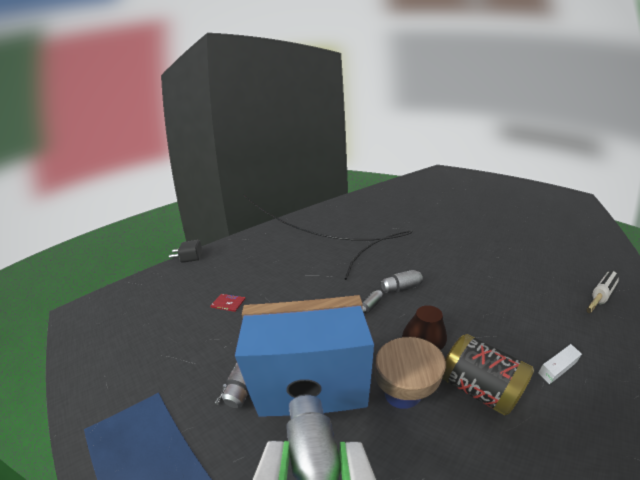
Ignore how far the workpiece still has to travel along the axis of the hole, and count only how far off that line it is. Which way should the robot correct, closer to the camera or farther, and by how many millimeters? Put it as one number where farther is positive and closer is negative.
+1.4 mm

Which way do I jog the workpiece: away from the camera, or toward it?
away

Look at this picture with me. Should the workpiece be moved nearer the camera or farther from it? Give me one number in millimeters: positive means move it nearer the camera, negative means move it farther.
-1.4 mm

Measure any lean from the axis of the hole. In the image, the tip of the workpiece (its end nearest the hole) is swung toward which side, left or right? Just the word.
left
